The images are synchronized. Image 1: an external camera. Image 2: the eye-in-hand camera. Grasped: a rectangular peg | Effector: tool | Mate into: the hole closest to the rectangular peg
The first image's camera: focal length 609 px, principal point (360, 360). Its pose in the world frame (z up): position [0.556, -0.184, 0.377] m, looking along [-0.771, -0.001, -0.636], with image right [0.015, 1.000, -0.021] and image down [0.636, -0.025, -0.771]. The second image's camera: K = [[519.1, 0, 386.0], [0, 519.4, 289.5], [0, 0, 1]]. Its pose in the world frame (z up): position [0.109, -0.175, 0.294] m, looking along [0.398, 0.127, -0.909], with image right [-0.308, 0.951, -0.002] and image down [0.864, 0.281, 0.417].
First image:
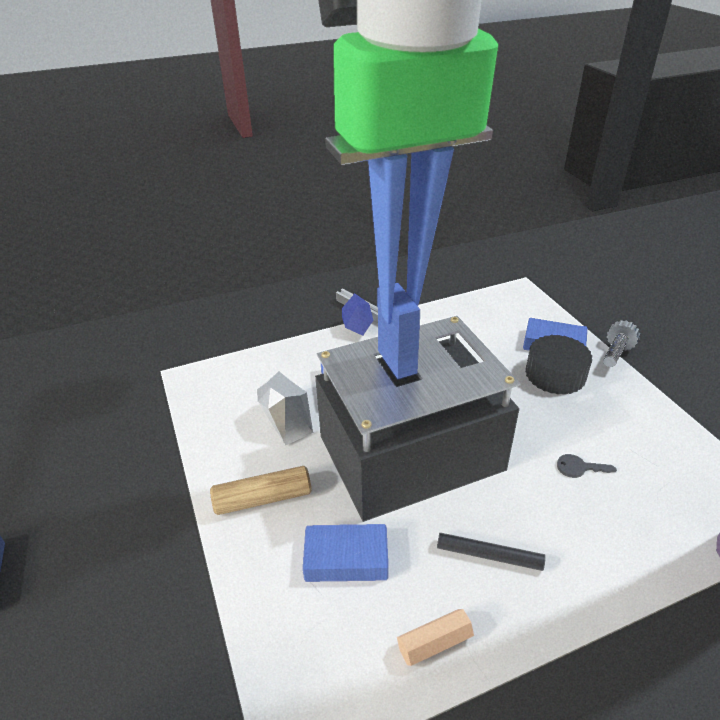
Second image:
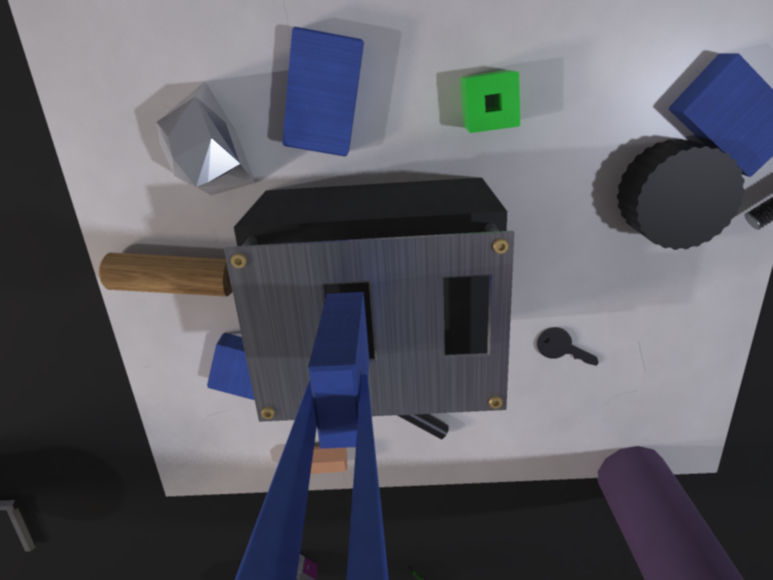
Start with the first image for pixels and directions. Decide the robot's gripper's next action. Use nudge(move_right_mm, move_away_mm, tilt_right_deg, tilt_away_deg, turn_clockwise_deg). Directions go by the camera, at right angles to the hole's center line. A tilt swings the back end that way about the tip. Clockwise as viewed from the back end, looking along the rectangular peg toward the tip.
nudge(0.3, -0.1, 0, 1, 0)
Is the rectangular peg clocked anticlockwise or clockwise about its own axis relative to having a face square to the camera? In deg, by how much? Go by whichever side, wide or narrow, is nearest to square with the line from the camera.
Anticlockwise, 26 degrees
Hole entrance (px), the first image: (397, 366)
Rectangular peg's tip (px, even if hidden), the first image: (397, 362)
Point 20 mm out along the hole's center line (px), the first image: (398, 344)
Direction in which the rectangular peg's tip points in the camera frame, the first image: [0.02, 0.76, 0.65]
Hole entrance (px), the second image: (350, 323)
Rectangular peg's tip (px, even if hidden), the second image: (349, 327)
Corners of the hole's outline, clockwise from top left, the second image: (323, 285), (368, 282), (375, 359), (332, 362)
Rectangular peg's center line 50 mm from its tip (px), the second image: (338, 397)
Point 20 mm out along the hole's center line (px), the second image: (346, 347)
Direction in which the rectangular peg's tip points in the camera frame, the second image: [0.01, -0.43, 0.90]
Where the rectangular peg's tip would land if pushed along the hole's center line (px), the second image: (349, 323)
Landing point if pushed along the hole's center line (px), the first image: (397, 366)
